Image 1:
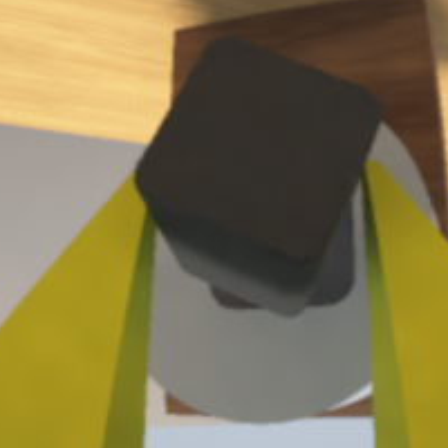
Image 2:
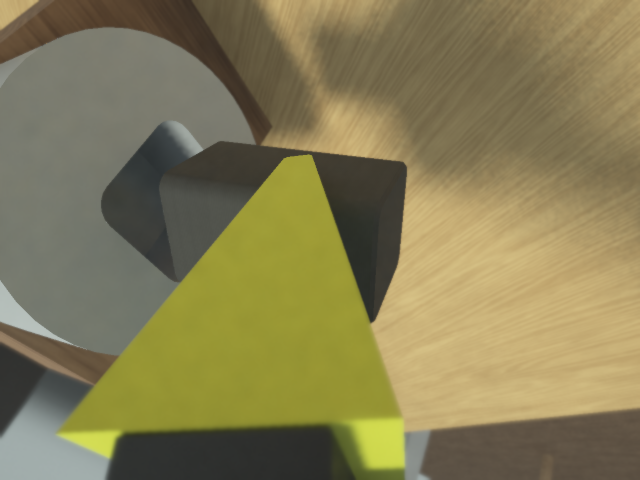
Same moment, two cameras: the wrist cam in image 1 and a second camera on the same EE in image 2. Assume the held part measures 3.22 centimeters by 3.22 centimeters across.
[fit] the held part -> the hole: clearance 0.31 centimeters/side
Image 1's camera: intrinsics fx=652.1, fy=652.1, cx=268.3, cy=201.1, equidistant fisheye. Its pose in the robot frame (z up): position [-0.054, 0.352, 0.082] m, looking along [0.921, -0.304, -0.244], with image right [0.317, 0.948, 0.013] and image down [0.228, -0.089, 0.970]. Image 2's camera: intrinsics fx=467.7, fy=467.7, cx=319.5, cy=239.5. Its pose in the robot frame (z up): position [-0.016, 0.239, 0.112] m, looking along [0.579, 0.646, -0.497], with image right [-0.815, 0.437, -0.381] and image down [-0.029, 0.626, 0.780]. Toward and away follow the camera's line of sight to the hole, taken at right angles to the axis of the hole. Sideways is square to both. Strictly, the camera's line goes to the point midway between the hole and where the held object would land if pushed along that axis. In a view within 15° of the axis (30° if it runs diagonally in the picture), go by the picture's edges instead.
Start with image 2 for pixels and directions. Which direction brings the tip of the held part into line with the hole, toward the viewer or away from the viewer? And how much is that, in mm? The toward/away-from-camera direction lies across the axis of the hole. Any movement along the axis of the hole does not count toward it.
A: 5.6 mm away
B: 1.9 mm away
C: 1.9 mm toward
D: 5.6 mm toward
B

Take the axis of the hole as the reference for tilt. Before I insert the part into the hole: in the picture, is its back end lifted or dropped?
Dropped

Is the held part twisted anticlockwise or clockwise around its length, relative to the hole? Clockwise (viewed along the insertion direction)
clockwise

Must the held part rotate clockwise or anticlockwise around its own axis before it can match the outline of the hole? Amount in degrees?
24.6° anticlockwise

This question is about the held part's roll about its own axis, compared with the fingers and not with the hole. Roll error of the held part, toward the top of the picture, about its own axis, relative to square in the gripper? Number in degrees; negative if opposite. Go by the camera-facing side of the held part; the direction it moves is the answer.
24.6

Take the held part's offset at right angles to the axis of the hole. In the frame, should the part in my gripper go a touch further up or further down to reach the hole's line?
up

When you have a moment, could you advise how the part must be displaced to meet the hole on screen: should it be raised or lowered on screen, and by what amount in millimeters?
Raised, 2.0 mm

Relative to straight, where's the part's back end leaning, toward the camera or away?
It's leaning away from the camera.
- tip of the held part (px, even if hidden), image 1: (263, 234)
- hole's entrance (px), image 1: (278, 232)
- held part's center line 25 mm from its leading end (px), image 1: (262, 199)
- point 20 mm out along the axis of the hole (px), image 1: (251, 215)
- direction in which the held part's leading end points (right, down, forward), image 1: [0.00, 0.32, 0.95]
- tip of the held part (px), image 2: (200, 209)
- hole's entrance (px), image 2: (178, 202)
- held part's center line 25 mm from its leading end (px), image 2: (281, 223)
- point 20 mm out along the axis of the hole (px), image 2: (224, 201)
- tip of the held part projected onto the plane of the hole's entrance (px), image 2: (173, 209)
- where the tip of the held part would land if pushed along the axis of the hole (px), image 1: (279, 243)
